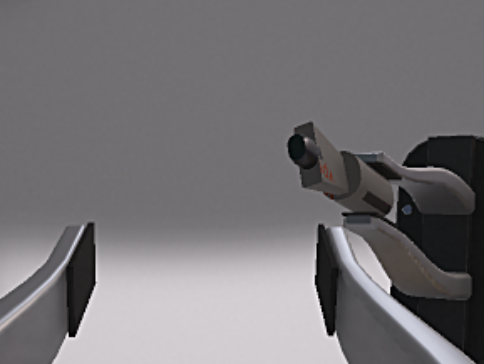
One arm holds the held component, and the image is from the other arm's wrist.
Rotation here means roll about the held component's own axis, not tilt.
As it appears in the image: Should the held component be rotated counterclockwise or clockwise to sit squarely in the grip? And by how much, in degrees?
Clockwise, 17°
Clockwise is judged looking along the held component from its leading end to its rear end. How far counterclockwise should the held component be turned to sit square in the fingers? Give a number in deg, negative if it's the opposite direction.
-17
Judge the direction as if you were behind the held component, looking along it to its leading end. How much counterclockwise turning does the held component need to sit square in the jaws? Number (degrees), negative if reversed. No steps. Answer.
17
